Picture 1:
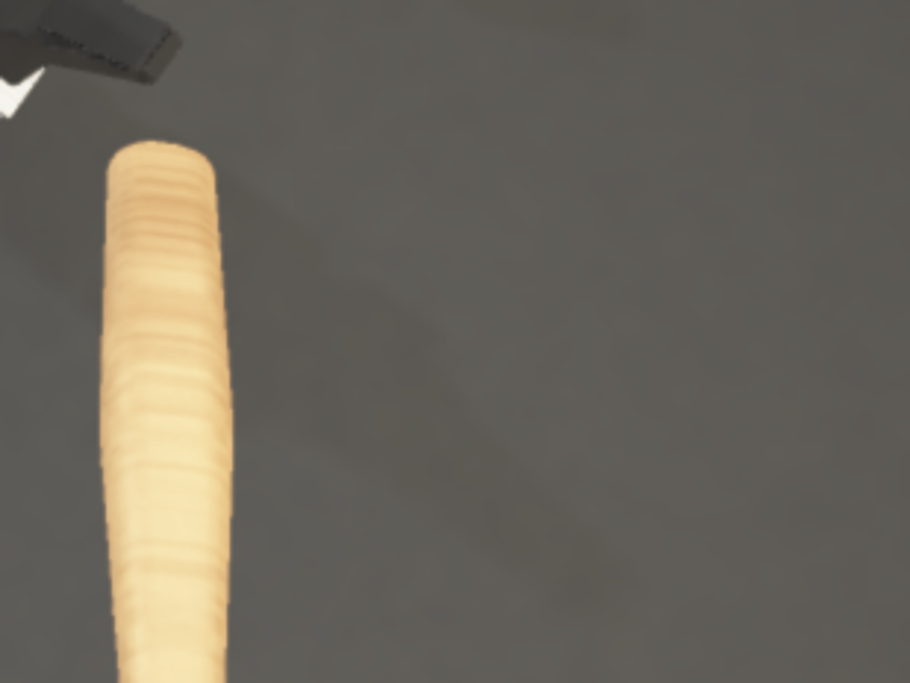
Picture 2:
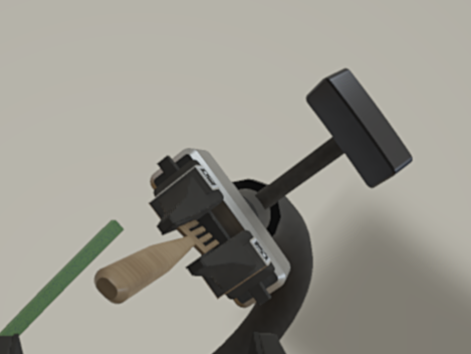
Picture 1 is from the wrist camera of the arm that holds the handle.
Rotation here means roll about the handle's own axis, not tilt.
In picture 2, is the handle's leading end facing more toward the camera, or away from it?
toward
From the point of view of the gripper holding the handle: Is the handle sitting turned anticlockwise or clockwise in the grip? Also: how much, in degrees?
clockwise, 10 degrees
